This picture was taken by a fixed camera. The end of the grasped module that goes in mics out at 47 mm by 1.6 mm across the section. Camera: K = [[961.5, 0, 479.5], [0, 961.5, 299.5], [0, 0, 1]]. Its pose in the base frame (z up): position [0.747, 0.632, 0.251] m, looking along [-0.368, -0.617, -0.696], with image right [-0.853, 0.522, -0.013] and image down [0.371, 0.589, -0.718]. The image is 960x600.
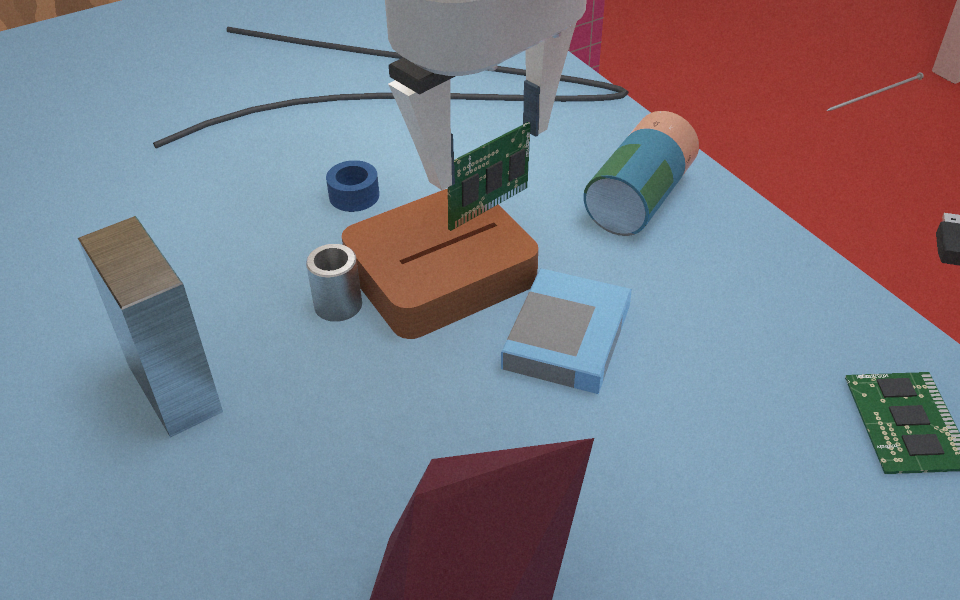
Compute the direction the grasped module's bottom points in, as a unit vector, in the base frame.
[0.04, 0.03, -1.00]
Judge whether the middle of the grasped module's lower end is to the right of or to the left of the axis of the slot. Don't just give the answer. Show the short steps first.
Bottom at (488,208), slot at (449,242)
Gap along the axis ≈ 9.2 mm
Pushed straight in, it lands at (489,224)
Its miss has a component of 40.3 px to the right
Scale that way ≈ 2.26 px/mm
Offset = 40.3 / 2.26 = 17.8 mm
=> right
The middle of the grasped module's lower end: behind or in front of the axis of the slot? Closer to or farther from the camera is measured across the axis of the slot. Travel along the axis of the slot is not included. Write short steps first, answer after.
Bottom at (488,208), slot at (449,242)
Gap along the axis ≈ 9.2 mm
Pushed straight in, it lands at (489,224)
Its miss has a component of 17.1 px away from the viewer
Scale that way ≈ 1.46 px/mm
Offset = 17.1 / 1.46 = 11.7 mm
=> behind
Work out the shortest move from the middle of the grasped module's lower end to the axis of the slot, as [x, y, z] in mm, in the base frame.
[21.3, 1.2, 0.0]
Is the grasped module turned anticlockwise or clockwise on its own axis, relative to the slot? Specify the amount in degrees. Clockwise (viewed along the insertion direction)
anticlockwise, 12°
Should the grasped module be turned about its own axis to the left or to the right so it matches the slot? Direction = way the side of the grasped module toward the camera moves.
left
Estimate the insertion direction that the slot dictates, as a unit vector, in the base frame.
[0.00, 0.00, -1.00]
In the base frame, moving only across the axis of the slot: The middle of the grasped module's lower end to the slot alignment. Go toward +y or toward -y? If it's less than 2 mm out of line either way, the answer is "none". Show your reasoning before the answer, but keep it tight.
Move to the right ≈ -17.9 mm, along [-0.87, 0.50, 0.00]
Move away from the viewer ≈ -11.7 mm, along [-0.50, -0.87, 0.00]
y: -17.9 × 0.5 + -11.7 × -0.87 = 1.2 mm
=> none
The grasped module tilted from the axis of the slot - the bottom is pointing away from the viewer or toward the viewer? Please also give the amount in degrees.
toward, 3°
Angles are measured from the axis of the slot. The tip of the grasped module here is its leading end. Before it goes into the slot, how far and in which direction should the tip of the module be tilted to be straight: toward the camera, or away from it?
3° away from the camera
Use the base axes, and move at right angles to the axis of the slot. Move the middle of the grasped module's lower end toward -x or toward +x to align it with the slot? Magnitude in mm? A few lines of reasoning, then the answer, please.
Move to the right ≈ -17.9 mm, along [-0.87, 0.50, 0.00]
Move away from the viewer ≈ -11.7 mm, along [-0.50, -0.87, 0.00]
x: -17.9 × -0.87 + -11.7 × -0.5 = 21.4 mm
=> +x, 21.4 mm
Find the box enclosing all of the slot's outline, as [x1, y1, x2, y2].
[398, 222, 497, 264]
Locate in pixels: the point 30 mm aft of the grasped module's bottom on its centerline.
(489,150)
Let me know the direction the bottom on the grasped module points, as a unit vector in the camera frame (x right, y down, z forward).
[-0.01, 0.75, 0.66]
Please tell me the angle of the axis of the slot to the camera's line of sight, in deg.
49°
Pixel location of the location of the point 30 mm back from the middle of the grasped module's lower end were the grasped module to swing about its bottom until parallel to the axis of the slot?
(488,152)
